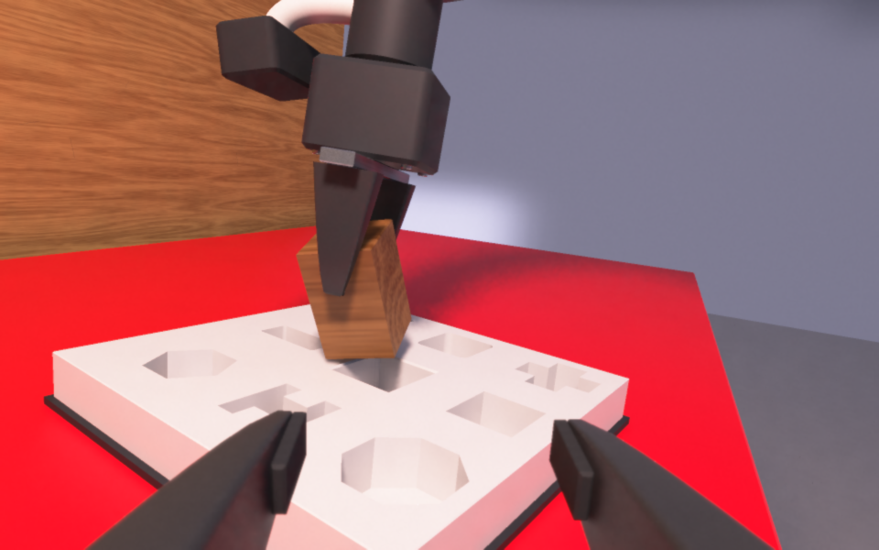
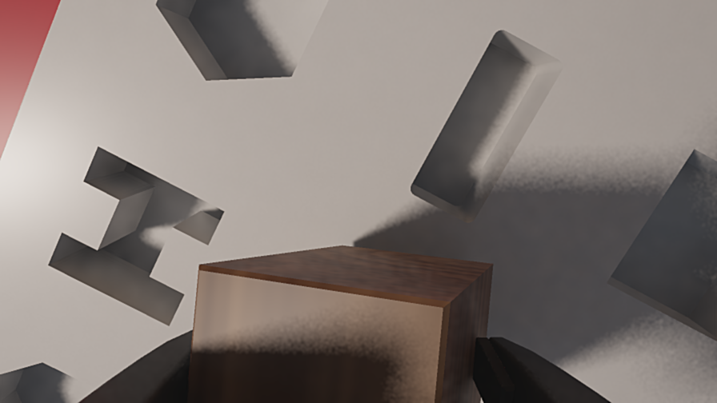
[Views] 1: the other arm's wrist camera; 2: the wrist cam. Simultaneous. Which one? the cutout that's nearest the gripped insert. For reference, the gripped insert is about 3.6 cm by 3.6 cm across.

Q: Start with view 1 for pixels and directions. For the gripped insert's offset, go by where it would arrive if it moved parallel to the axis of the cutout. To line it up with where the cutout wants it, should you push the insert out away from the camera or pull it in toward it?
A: Pull in
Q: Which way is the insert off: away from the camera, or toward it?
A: away
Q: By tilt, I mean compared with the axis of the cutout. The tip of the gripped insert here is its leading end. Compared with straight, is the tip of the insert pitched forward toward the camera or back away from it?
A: The tip is pitched back away from the camera.
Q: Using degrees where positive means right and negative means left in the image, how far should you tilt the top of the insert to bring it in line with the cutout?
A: 15°
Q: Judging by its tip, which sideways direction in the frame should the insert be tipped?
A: Left
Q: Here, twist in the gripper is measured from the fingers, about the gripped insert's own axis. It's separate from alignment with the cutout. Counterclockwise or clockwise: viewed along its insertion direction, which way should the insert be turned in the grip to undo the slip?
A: It should be turned counterclockwise in the grip.
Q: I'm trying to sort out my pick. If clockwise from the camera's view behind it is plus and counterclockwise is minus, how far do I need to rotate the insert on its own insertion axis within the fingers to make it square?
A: -3°
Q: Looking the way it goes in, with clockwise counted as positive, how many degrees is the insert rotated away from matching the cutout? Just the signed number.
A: -24
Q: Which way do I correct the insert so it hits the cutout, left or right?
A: right
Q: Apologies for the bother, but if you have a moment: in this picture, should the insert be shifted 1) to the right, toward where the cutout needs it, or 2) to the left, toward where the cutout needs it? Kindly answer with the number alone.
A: 1
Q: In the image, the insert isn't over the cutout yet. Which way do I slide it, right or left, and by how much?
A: Right, 8 mm
